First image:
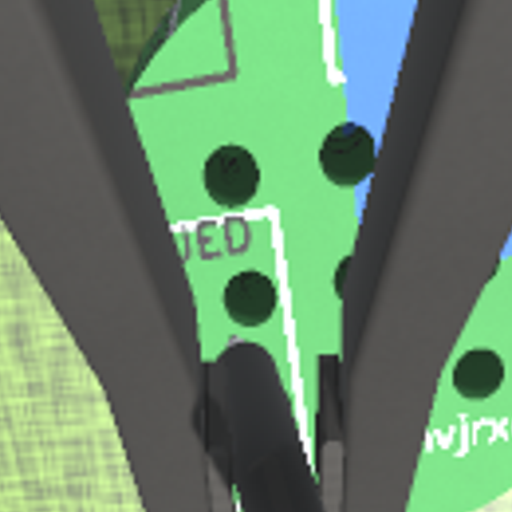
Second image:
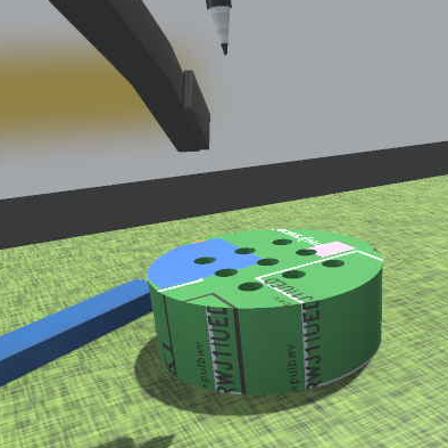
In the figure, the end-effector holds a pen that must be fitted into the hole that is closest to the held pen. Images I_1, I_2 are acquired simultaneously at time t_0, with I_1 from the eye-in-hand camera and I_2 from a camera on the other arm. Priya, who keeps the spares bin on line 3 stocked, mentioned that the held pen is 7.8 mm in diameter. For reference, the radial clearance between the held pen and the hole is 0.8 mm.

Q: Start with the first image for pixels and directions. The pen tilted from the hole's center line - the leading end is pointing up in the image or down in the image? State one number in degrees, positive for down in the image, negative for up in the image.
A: 1
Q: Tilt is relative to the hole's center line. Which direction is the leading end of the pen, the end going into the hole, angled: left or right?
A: left
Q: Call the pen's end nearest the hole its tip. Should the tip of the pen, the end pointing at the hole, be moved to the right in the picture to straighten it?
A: Yes
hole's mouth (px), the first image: (231, 176)
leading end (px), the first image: (233, 337)
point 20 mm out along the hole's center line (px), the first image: (230, 210)
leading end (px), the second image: (225, 55)
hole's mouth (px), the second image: (250, 286)
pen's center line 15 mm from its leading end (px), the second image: (218, 2)
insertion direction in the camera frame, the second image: [0.03, 0.91, 0.41]
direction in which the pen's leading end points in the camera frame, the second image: [0.09, 0.94, 0.34]
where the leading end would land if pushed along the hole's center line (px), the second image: (246, 286)
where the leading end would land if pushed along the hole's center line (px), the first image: (236, 169)
